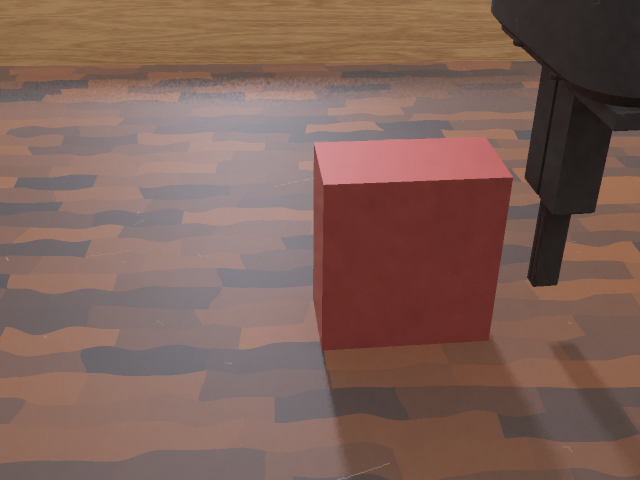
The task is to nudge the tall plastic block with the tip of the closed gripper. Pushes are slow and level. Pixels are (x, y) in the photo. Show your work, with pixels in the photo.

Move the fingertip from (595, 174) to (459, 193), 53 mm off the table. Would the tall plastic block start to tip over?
Center of mass: (403, 243)
The push is 53 mm up, and the edge of the base is 33 mm past the center of mass.
Tipping takes table friction over about 0.6, and most tables have less.
Answer: No
